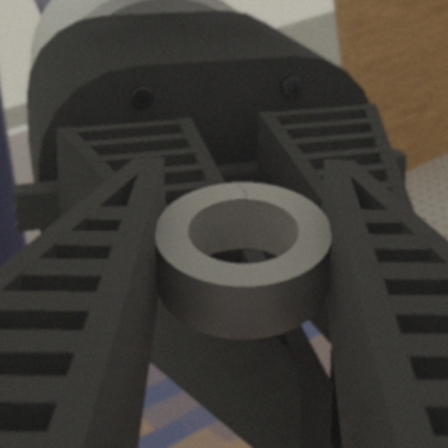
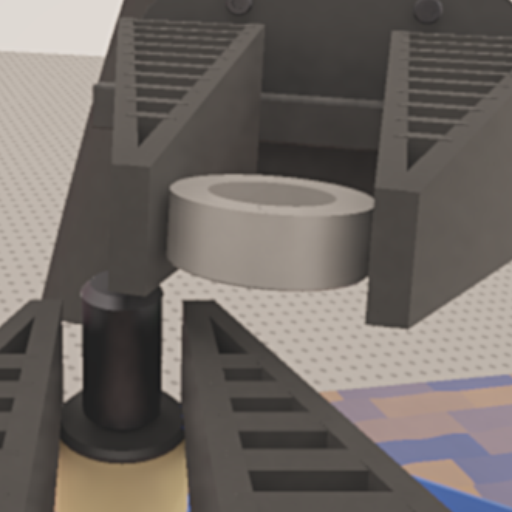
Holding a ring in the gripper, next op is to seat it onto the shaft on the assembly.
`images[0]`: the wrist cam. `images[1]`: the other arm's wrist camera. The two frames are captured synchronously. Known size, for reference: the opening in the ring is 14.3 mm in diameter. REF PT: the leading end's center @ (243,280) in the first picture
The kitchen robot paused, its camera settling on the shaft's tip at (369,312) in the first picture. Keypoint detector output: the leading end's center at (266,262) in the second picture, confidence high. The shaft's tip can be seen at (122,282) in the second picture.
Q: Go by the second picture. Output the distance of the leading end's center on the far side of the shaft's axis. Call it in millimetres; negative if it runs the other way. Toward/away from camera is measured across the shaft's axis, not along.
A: -3

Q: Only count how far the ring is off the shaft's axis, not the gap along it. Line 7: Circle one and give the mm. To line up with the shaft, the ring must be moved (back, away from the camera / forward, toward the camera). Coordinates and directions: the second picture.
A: Back, away from the camera, 3 mm

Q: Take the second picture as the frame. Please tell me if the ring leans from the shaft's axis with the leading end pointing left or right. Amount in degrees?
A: left, 2°

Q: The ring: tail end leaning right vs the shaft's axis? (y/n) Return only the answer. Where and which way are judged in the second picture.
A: yes

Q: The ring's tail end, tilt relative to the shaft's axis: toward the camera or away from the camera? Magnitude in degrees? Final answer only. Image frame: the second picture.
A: away, 9°
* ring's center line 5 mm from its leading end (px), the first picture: (243,248)
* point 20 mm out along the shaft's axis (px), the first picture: (375,170)
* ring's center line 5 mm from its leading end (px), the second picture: (269,219)
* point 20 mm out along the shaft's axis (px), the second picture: (122,120)
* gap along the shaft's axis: 5 mm
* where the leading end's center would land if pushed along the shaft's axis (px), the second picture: (265,299)
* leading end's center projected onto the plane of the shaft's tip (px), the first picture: (242,312)

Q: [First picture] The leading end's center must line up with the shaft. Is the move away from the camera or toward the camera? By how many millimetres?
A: away, 2 mm

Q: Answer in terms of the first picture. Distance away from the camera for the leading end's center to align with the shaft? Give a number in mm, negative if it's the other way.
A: 2
